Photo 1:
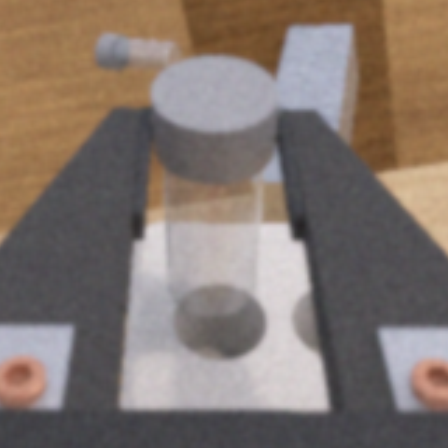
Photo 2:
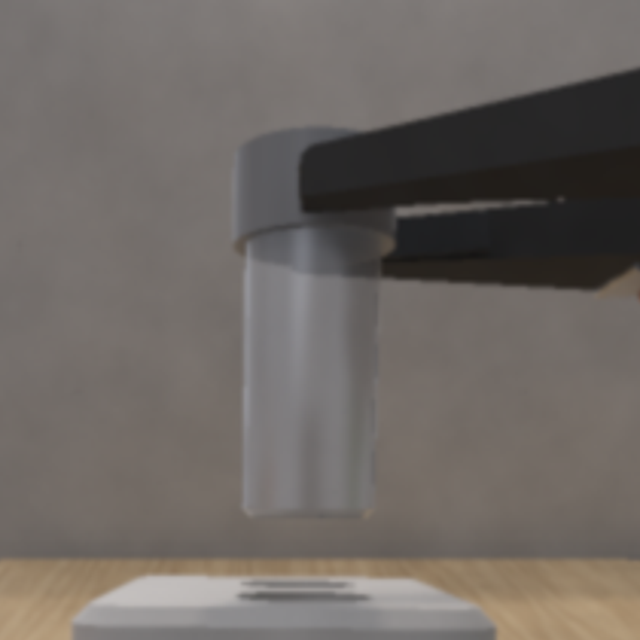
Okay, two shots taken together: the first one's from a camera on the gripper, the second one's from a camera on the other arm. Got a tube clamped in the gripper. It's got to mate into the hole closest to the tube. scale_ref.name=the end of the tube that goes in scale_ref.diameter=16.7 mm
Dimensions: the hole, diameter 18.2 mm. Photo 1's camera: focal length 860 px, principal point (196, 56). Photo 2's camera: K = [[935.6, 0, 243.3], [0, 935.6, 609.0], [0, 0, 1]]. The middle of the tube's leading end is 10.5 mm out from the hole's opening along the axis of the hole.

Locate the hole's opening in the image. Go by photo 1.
(220, 320)

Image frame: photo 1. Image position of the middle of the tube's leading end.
(211, 283)

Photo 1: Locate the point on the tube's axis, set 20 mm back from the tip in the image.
(213, 203)

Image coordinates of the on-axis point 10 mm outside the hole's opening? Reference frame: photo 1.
(221, 284)

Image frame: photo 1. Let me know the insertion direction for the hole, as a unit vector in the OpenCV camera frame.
[-0.02, 0.84, 0.55]

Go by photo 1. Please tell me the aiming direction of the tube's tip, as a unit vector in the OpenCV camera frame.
[0.00, 0.83, 0.55]

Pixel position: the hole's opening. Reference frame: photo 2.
(303, 596)

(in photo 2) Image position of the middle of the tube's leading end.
(307, 516)

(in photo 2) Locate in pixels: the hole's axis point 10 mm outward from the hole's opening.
(305, 520)

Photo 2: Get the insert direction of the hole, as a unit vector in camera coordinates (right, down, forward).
[-0.01, 1.00, 0.10]

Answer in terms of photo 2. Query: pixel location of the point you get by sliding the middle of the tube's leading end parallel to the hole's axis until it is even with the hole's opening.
(306, 597)

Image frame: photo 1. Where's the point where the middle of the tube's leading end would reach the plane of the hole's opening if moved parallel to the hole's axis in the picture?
(210, 321)

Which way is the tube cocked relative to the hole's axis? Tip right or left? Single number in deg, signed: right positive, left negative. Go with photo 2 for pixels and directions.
0

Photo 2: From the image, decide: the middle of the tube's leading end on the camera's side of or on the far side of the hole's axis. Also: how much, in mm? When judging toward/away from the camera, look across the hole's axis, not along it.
1.8 mm to the camera's side

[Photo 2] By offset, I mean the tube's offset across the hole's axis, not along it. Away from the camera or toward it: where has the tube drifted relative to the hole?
Toward it

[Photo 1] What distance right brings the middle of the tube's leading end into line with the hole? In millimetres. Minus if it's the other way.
1.8

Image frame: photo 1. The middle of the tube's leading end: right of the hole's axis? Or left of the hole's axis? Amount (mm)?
1.8 mm left
